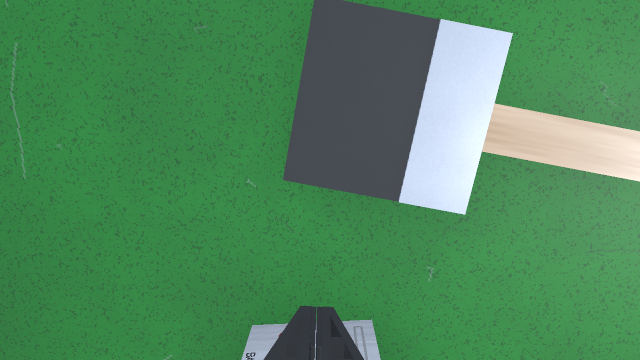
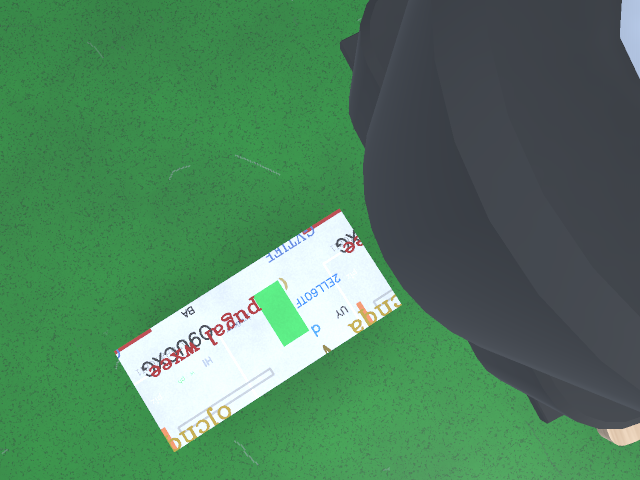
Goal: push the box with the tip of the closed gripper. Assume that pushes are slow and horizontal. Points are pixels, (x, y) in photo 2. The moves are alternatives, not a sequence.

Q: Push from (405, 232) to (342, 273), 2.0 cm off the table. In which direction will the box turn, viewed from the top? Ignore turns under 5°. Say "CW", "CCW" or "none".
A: none

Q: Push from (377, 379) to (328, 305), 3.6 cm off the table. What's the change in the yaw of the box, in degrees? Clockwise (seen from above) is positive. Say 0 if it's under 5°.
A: -18

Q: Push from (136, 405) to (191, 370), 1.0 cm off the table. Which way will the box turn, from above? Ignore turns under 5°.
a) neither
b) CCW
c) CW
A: a
